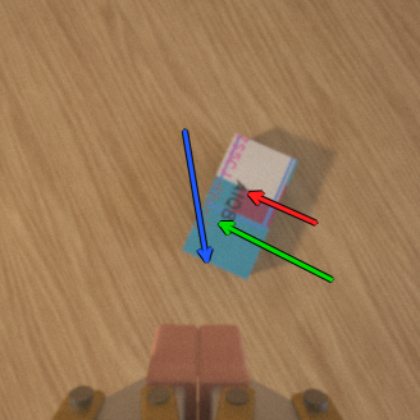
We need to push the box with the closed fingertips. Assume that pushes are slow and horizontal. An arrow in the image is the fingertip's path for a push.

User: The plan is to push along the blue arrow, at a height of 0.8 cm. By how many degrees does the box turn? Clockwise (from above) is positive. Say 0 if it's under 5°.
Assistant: -29

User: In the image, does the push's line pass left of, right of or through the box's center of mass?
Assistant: Left of it

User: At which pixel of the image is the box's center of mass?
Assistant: (238, 207)

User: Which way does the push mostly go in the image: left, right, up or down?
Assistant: down

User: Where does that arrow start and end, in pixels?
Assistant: From (184, 131) to (206, 260)
